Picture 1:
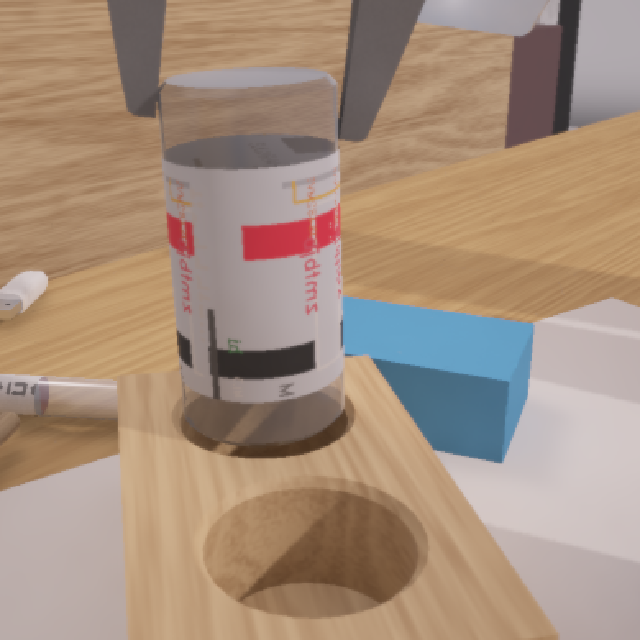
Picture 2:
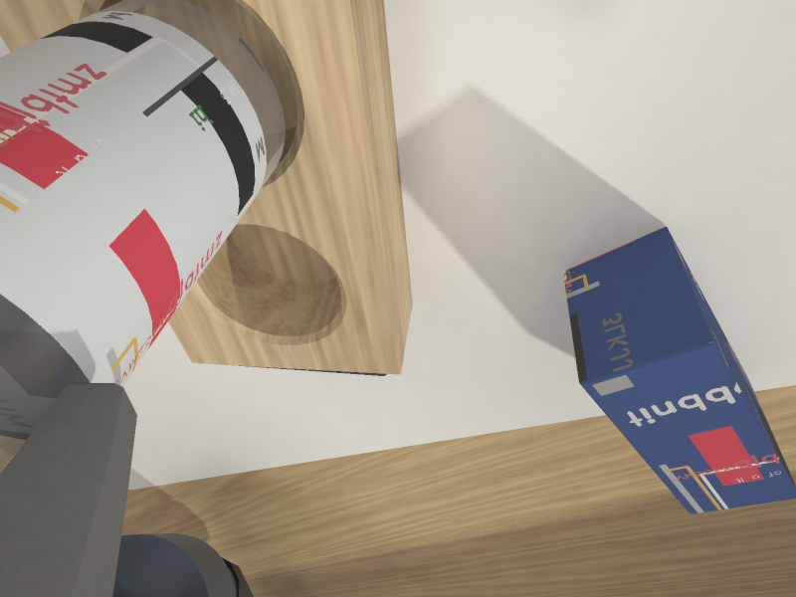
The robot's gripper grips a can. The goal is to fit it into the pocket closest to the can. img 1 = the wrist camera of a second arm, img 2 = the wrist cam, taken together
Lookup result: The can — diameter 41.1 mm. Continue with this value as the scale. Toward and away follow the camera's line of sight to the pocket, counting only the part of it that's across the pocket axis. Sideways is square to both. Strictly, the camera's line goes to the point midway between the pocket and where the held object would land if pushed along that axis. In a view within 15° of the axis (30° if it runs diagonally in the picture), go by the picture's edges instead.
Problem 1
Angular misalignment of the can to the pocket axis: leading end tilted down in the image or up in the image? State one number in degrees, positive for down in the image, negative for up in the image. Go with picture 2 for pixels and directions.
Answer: +2

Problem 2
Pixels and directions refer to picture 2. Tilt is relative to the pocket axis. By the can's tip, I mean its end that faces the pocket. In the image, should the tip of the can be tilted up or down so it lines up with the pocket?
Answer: up
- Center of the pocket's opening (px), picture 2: (193, 96)
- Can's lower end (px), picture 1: (264, 410)
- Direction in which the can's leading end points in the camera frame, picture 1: [0.03, 0.95, 0.31]
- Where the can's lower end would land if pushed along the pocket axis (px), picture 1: (264, 413)
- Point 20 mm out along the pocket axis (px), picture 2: (146, 141)
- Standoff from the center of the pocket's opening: 1 mm
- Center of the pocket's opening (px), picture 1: (264, 411)

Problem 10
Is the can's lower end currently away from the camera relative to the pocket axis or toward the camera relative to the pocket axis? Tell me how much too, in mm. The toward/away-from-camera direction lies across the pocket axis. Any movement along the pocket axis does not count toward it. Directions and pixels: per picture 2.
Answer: Away, 1 mm

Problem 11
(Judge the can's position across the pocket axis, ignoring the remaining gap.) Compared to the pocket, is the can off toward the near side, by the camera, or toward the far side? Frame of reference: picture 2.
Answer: Toward the far side, 1 mm.
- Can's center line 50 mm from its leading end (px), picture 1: (254, 222)
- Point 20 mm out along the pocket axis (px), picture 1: (263, 339)
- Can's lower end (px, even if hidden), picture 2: (193, 104)
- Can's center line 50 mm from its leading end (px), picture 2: (26, 250)

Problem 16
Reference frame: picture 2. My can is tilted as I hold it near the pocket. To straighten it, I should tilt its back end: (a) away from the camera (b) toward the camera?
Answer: b

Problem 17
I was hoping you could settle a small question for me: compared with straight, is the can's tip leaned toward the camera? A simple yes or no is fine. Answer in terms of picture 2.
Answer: Yes
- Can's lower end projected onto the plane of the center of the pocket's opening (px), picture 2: (195, 102)

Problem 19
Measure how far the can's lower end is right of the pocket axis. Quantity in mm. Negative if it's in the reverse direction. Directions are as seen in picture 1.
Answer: 0
